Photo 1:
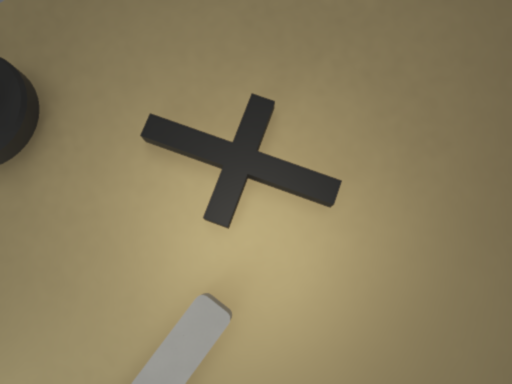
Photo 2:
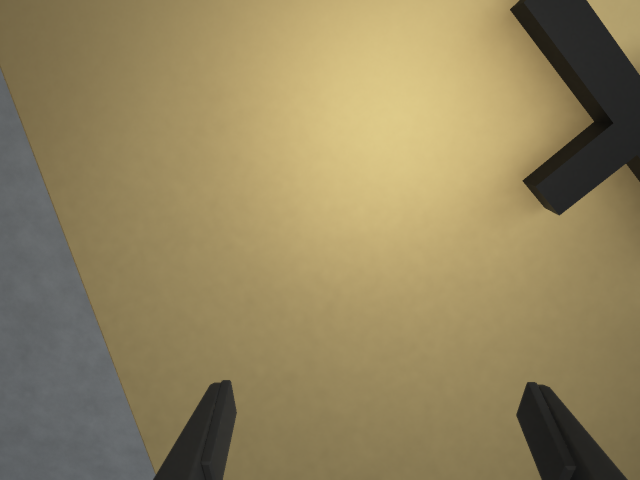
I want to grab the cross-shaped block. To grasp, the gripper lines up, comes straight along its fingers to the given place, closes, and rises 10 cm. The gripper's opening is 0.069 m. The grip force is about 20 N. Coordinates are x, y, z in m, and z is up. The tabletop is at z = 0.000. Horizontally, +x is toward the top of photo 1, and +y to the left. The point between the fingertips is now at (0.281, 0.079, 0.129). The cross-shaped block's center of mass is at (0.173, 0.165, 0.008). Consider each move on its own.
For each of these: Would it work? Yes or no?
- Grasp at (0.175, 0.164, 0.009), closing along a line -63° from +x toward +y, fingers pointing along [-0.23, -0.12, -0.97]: Yes
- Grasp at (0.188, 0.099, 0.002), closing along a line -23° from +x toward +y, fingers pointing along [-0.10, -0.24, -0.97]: No
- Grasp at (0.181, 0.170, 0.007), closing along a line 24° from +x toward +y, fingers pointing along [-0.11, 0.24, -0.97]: Yes
